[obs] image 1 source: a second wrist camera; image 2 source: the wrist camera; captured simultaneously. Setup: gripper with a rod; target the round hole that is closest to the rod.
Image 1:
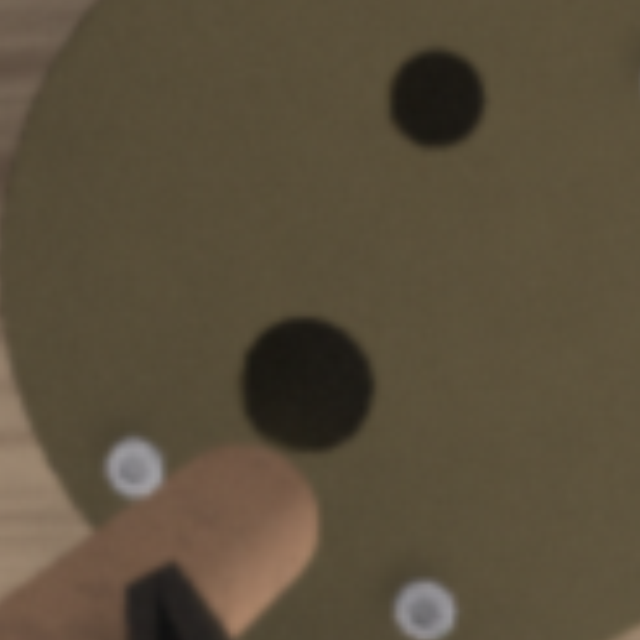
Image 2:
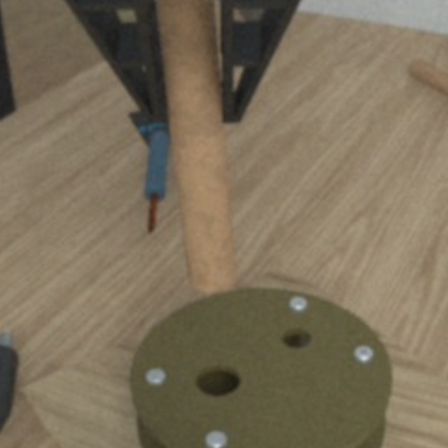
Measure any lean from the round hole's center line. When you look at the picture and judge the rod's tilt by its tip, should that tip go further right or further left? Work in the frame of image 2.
The tip should go further left.
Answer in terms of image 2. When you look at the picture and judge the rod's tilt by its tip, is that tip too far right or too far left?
The tip is too far right.
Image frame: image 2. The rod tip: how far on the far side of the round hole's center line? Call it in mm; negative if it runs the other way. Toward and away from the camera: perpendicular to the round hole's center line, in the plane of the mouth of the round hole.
-5.2
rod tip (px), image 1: [243, 519]
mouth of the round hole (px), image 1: [305, 385]
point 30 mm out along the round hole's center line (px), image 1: [237, 438]
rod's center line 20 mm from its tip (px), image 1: [175, 577]
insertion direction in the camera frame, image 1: [0.27, -0.11, 0.95]
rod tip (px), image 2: [212, 276]
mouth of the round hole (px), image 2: [218, 380]
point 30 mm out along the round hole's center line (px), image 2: [213, 298]
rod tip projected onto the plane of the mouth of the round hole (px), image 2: [219, 393]
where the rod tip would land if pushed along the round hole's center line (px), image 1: [335, 433]
